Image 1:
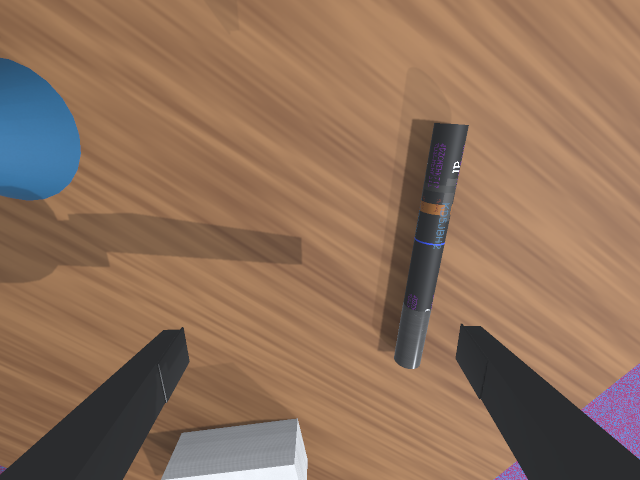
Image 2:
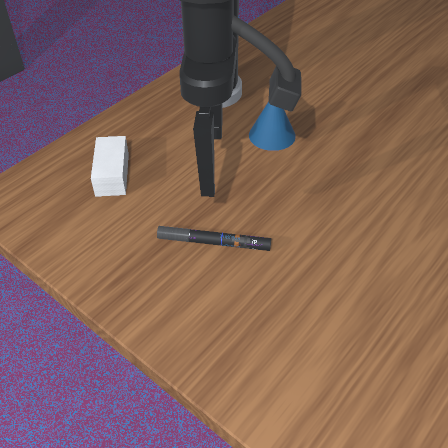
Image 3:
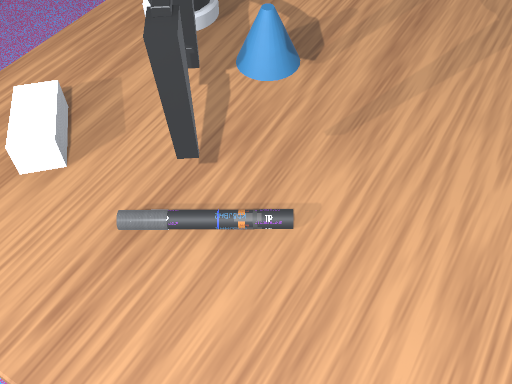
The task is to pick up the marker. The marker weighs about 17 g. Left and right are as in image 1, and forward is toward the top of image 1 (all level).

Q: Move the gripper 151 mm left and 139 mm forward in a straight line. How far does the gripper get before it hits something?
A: All the way
